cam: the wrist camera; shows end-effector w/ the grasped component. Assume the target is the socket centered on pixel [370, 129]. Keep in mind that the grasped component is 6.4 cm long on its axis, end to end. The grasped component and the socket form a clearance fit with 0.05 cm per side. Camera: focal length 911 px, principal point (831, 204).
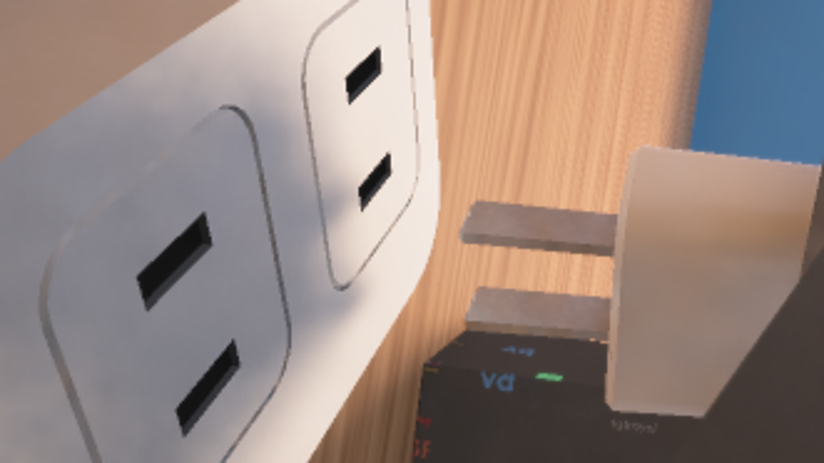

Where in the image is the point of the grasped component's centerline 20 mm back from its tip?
(643, 281)
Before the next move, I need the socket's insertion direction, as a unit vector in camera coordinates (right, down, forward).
[-0.98, -0.15, -0.10]
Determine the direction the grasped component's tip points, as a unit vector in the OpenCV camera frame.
[-0.98, -0.11, -0.16]
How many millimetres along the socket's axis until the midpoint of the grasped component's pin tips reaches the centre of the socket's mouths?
9 mm
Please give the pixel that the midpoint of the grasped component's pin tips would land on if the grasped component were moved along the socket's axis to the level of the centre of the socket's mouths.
(385, 253)
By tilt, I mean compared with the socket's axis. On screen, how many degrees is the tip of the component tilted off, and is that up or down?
3°, down
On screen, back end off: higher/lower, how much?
Higher, 3°
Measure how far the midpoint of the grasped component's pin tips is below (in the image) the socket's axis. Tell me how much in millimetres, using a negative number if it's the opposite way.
13
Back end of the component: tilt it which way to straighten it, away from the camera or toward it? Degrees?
Toward the camera, 3°
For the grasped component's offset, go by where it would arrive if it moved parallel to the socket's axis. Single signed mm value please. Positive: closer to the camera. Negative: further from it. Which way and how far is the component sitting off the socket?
-10
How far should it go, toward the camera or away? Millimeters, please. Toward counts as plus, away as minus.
+10 mm
